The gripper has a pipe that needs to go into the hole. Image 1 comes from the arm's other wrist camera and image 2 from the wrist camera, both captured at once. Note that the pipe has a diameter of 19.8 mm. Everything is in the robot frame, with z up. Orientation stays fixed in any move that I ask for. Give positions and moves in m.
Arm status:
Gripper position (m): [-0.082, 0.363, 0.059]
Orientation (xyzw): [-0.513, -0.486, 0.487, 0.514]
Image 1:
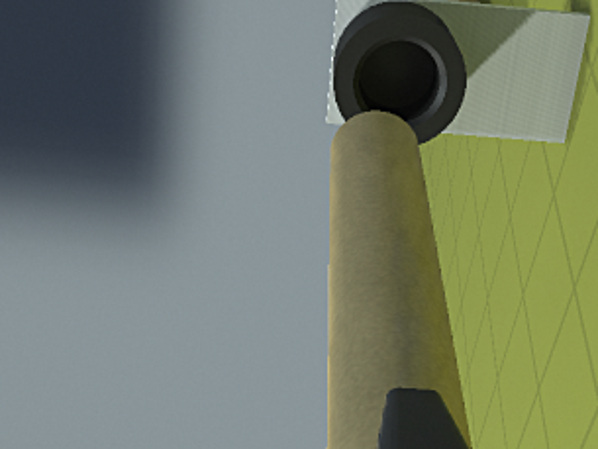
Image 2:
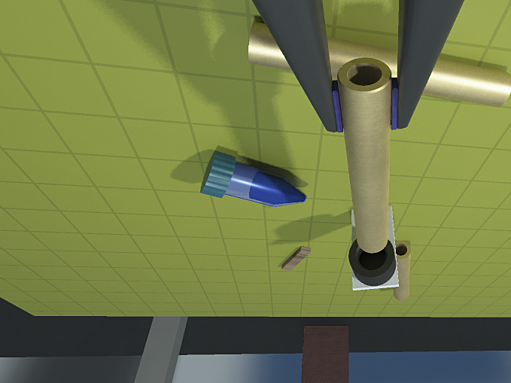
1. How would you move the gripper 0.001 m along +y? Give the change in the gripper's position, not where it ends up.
[0.000, 0.001, 0.000]
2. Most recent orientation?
[-0.513, -0.486, 0.487, 0.514]
